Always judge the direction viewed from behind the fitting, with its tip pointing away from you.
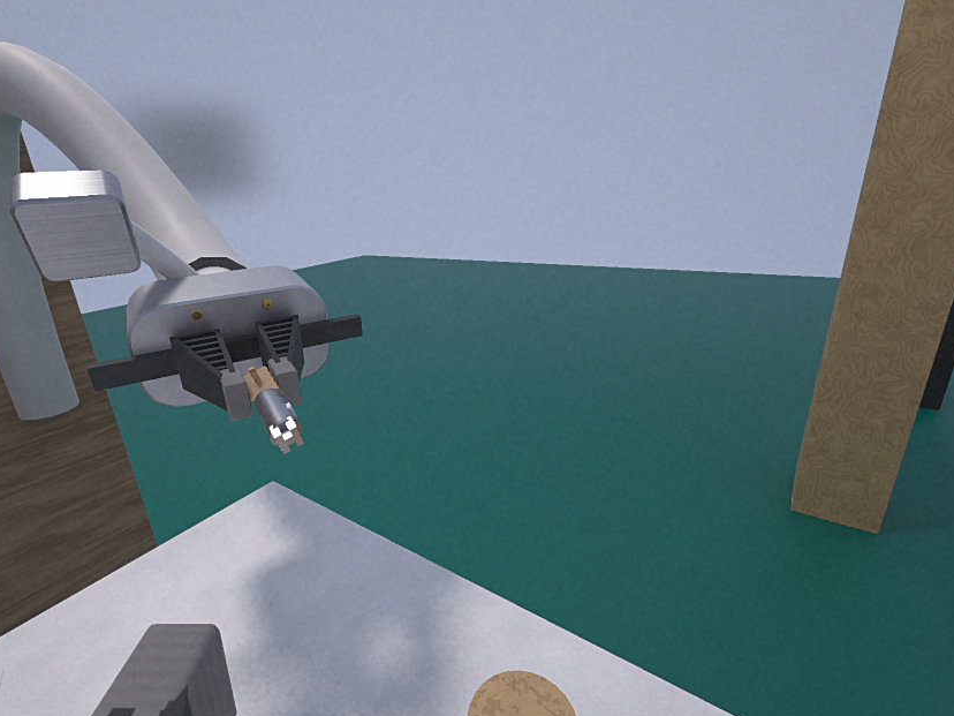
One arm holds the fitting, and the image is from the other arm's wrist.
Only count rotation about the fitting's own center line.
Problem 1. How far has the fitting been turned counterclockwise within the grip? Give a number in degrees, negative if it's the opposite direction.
-15
